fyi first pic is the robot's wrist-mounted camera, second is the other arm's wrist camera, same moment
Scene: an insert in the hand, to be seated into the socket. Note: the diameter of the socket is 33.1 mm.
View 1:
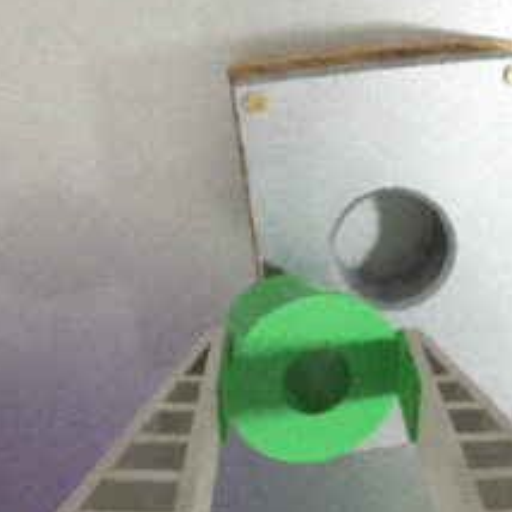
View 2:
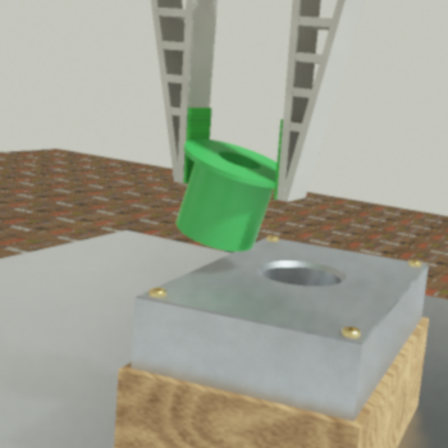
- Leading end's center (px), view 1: (281, 331)
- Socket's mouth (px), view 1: (392, 250)
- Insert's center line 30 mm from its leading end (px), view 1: (314, 378)
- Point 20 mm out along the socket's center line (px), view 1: (403, 273)
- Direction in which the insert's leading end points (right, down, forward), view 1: [-0.27, -0.37, 0.89]
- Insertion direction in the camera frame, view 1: [-0.01, -0.38, 0.92]
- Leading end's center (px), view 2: (215, 232)
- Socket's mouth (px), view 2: (302, 272)
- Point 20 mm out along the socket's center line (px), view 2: (306, 226)
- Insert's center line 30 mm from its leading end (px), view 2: (237, 165)
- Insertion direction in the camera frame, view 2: [-0.10, 0.98, 0.17]
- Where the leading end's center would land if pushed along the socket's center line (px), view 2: (213, 266)
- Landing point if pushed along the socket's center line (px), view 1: (281, 312)

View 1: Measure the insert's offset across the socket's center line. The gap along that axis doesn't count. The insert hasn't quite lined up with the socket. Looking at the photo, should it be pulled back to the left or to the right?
It should be pulled back to the right.

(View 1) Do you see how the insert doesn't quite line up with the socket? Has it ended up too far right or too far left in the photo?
It's ended up too far left.

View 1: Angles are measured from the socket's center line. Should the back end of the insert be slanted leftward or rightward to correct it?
It should be slanted leftward.

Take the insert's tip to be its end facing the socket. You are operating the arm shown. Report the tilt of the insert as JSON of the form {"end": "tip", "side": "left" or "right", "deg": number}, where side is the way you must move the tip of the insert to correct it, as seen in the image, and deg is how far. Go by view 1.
{"end": "tip", "side": "right", "deg": 15.1}

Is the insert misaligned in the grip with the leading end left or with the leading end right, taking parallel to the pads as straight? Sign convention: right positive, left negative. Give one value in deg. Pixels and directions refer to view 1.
-15.8

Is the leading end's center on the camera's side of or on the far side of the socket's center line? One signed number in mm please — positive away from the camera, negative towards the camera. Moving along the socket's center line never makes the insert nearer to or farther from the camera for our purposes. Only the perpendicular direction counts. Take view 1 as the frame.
12

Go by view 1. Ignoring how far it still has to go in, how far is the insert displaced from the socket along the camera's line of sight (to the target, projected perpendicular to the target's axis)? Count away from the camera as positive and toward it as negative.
+12 mm

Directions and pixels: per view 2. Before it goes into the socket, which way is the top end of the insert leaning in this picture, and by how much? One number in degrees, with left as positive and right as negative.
-13.4°

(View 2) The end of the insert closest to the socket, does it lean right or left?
It leans left.

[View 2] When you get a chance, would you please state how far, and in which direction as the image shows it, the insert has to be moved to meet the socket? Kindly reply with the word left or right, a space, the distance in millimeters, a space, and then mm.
right 37 mm

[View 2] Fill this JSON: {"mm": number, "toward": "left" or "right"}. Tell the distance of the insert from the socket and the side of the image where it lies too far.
{"mm": 37, "toward": "left"}

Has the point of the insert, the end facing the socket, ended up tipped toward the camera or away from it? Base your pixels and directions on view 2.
Away from it

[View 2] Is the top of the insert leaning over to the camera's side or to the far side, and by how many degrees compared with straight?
To the camera's side, 7.6 degrees.
